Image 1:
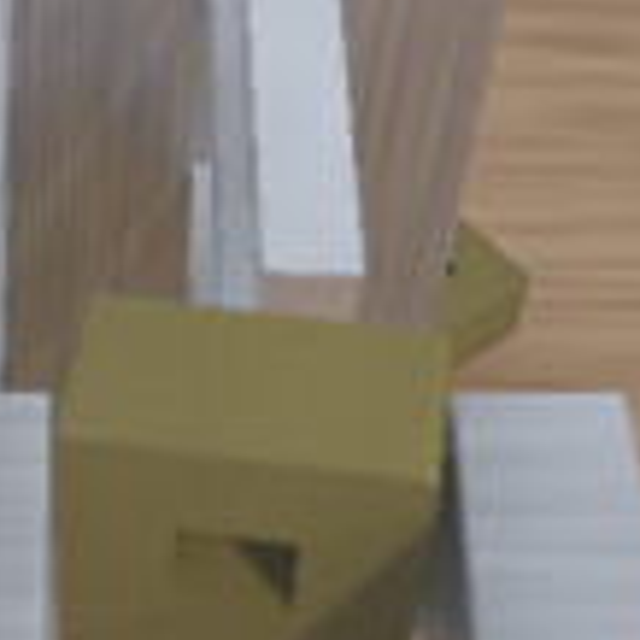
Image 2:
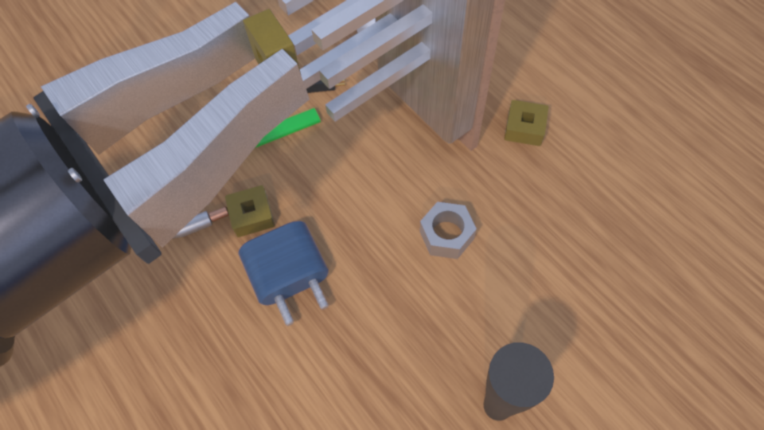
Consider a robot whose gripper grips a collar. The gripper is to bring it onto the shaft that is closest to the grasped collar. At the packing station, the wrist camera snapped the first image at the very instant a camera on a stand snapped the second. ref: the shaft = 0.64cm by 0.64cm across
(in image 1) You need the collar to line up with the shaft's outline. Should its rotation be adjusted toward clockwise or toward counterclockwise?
It should be adjusted toward clockwise.

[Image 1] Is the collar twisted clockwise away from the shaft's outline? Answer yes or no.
No

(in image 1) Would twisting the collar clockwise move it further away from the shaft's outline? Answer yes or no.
No

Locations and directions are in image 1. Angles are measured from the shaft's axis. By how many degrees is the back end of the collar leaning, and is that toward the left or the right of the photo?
9°, toward the left.

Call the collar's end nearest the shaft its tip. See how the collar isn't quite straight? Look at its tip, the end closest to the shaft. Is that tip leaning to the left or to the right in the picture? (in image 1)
Right

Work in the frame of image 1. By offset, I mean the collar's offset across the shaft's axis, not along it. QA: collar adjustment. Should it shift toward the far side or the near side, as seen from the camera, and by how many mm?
Far side, 2 mm

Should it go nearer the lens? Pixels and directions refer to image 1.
No

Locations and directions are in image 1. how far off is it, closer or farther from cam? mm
closer, 2 mm

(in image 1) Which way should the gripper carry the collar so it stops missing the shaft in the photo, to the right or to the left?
It should carry it to the right.
